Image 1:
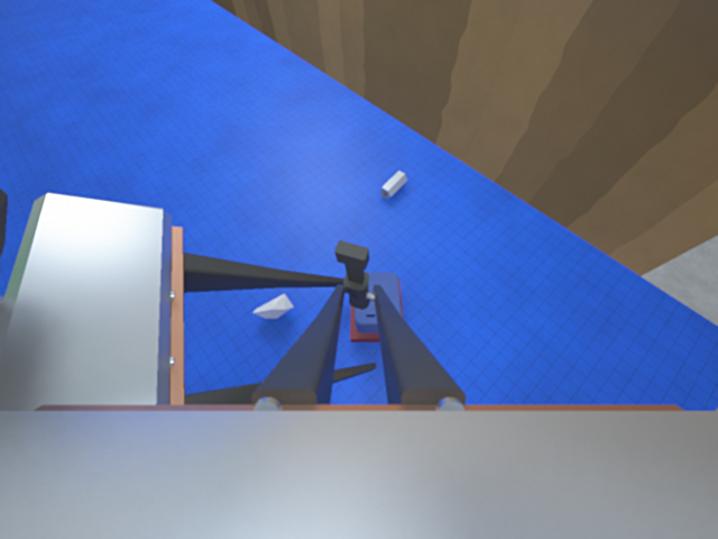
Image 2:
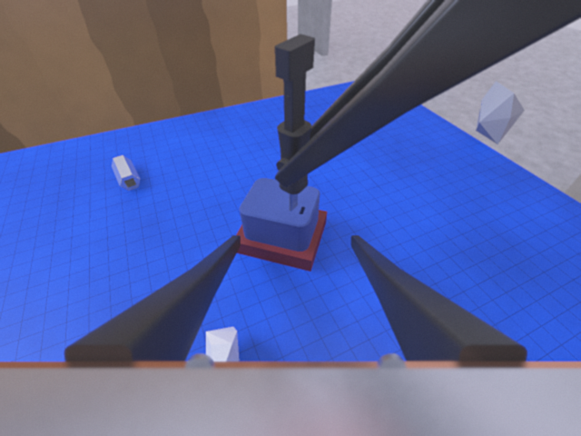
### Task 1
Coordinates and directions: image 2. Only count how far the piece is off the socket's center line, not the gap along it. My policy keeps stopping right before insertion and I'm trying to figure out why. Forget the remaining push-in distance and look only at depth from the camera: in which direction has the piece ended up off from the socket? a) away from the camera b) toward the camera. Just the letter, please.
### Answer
b
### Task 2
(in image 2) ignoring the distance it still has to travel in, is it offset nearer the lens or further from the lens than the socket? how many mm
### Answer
nearer the lens, 5.3 mm
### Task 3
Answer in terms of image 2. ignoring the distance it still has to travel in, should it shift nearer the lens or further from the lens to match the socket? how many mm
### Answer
further from the lens, 5.3 mm
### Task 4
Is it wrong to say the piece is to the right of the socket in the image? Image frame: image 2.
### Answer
Yes
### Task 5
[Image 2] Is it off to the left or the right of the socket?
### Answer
left
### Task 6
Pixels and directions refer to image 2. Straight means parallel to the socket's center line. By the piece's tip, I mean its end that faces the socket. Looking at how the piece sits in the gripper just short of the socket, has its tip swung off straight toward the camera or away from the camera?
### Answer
Its tip has swung 2.5° away from the camera.
